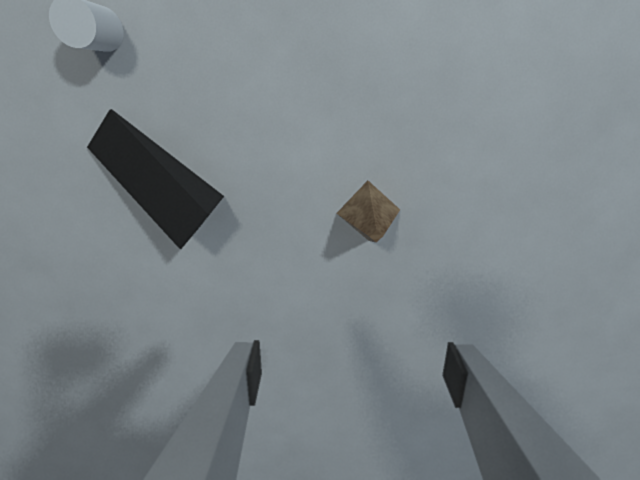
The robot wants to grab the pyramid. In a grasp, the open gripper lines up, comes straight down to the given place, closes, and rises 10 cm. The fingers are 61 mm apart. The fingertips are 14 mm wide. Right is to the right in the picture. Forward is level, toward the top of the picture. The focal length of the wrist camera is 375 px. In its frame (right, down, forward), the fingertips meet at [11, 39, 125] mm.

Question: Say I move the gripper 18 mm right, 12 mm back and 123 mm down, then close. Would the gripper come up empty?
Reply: Yes

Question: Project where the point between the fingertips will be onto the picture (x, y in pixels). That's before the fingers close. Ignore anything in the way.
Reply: [367, 242]

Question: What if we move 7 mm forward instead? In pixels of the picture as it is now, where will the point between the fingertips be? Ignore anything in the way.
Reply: [353, 341]

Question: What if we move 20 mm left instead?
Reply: [292, 357]
